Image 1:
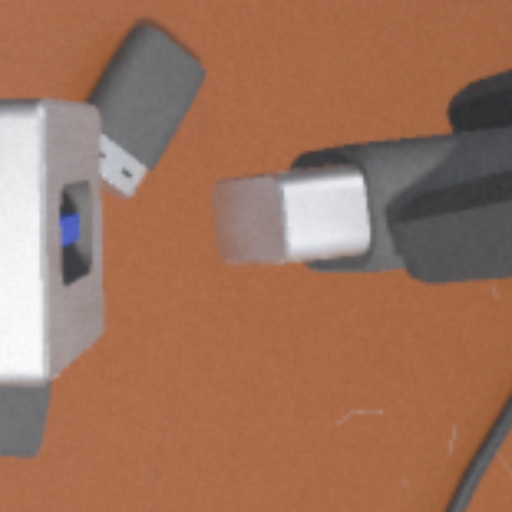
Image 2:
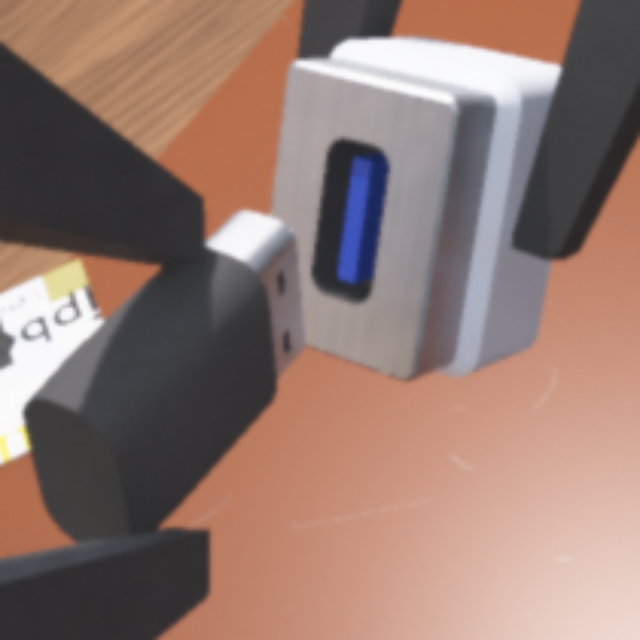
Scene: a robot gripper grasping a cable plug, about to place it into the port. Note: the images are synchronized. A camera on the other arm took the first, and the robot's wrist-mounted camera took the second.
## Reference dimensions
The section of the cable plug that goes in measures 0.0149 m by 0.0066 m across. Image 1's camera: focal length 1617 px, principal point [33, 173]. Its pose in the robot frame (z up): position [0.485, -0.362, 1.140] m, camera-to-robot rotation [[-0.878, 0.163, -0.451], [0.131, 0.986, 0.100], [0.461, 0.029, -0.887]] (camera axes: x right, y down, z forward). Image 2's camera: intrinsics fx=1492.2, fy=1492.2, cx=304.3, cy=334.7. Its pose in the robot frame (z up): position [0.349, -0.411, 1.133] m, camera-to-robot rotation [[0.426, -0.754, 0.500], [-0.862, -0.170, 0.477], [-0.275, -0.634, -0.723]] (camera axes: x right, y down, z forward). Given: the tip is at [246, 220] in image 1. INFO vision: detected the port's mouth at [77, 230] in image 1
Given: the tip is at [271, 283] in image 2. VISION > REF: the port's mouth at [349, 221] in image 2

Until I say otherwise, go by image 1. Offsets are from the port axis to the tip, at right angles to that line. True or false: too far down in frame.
False
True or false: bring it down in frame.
True
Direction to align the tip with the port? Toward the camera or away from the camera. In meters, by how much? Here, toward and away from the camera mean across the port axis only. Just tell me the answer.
Toward, 0.0038 m
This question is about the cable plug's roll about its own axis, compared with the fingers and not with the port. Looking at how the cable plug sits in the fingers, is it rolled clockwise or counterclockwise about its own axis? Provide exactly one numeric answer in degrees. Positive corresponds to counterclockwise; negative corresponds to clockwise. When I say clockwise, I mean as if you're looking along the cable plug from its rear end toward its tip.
-23.6
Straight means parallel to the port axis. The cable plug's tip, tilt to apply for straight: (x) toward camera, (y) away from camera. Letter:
y
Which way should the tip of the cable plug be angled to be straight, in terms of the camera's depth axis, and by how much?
Away from the camera, 23.3°
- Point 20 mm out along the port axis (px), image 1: [355, 228]
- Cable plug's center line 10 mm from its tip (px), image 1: [370, 206]
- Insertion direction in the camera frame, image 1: [-0.98, 0.01, 0.18]
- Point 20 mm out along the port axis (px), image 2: [215, 252]
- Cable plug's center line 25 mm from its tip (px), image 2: [99, 458]
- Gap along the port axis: 0.0121 m
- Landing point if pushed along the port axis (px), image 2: [347, 262]
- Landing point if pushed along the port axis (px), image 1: [85, 221]
